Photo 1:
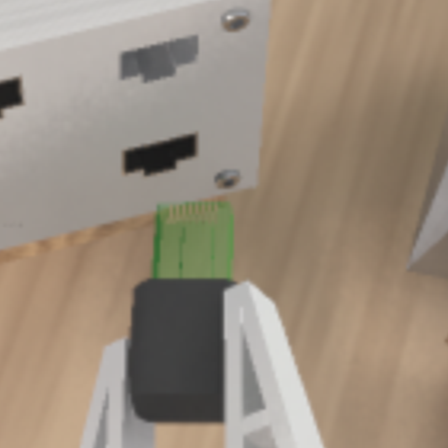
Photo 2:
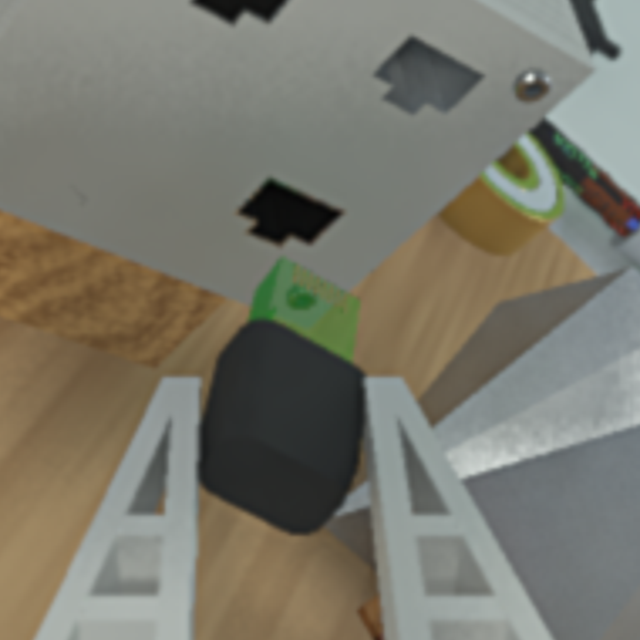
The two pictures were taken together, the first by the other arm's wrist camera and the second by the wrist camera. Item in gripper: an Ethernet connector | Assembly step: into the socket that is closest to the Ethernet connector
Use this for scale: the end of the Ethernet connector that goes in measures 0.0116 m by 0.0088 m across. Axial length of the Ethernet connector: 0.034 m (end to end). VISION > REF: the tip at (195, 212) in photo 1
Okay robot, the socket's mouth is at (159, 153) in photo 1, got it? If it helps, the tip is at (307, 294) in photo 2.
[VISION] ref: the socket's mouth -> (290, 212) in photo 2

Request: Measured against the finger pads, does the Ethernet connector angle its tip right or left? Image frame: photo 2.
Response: right
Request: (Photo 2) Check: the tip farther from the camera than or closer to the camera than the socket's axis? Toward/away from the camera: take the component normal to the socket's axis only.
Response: farther
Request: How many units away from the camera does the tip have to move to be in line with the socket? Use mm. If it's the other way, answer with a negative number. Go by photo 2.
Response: -3.6
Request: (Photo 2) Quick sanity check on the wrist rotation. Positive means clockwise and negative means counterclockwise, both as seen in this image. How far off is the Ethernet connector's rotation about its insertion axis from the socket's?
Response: -7°
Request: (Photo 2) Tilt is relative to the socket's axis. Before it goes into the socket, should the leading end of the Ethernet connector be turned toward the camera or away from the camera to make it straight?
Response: toward
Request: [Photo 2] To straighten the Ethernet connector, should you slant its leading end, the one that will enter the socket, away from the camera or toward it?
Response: toward
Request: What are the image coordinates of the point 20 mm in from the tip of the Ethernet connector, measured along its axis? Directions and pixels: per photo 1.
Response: (189, 324)
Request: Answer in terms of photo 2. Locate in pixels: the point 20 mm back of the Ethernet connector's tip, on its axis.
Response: (287, 399)
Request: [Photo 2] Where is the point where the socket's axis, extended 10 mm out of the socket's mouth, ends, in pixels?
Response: (301, 271)
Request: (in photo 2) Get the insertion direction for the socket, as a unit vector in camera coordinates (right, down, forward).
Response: [-0.11, -0.79, 0.60]
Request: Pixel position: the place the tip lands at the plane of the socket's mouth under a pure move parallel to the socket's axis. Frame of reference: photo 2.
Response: (296, 230)
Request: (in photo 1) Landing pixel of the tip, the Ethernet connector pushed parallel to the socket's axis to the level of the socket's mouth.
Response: (176, 157)
